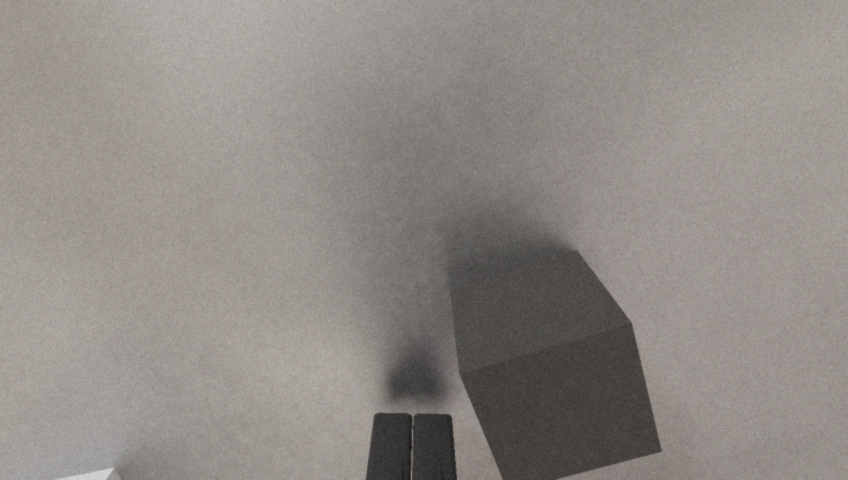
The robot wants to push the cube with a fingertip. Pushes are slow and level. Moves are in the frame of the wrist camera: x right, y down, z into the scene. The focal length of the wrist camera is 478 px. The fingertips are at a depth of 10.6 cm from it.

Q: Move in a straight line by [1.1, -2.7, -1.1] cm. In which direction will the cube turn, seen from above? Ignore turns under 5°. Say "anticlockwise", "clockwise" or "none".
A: clockwise

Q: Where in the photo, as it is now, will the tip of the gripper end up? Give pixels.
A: [465, 316]

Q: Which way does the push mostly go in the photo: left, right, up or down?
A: up
